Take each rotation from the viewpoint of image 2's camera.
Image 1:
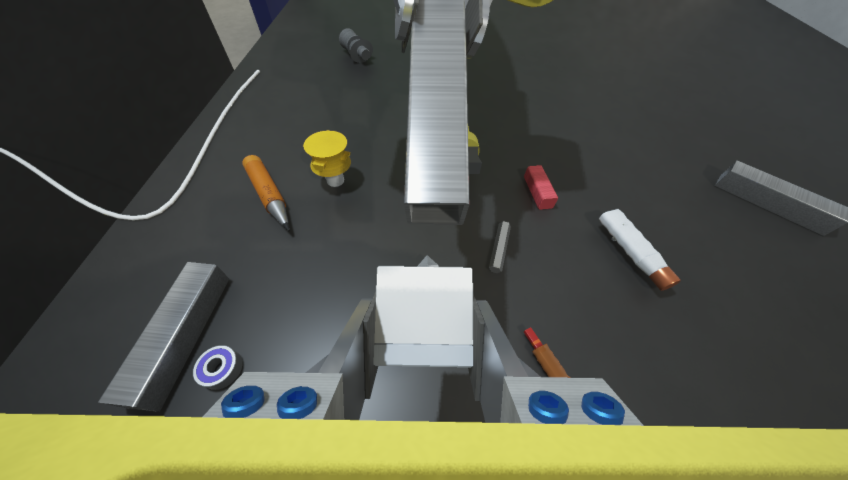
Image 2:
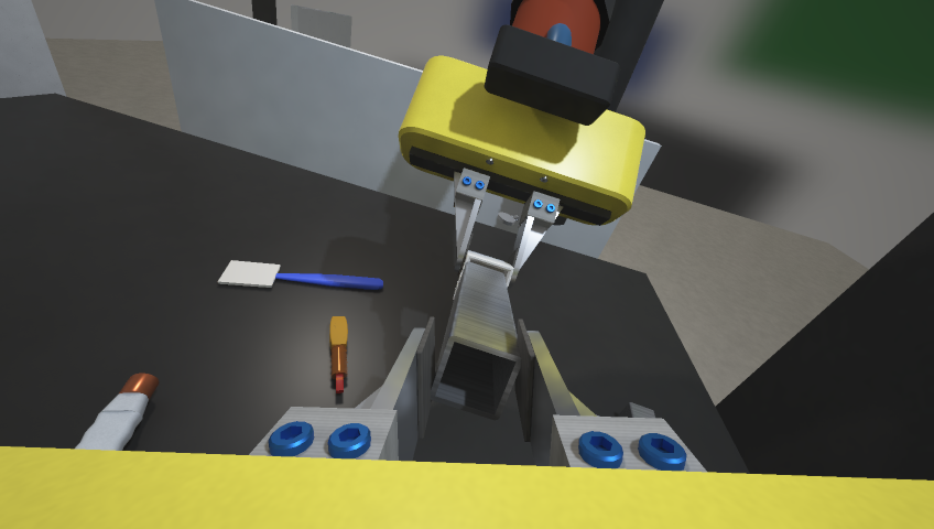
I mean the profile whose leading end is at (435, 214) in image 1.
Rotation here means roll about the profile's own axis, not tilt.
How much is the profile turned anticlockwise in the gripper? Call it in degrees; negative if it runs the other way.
-17.6
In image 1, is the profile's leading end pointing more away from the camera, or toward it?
toward
